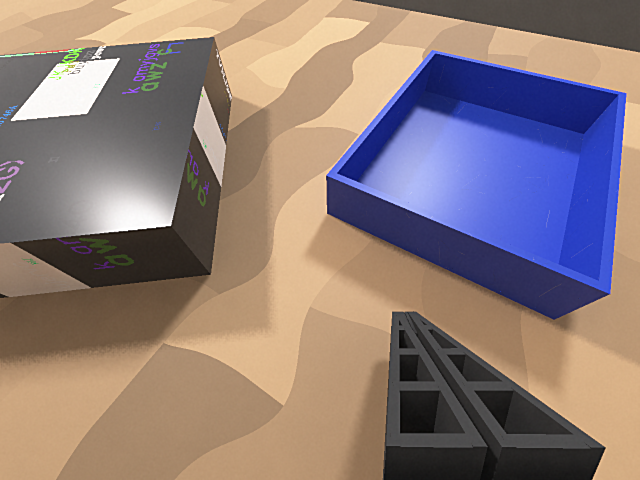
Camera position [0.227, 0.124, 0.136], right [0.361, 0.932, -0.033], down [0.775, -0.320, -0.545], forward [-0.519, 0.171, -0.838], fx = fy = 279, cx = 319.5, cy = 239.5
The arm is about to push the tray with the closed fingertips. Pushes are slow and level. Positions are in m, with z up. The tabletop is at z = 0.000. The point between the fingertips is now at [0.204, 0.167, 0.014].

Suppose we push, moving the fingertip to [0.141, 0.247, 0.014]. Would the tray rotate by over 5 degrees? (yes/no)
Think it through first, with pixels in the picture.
The push goes from [403, 320] to [466, 174].
In the picture, it goes mostly up.
The center of mass is at [474, 160]. Projected to the push's height, it's at [477, 154].
The push's line passes through the center of mass.
Pushing up, through the center of mass, slides it with almost no turn.
Answer: no
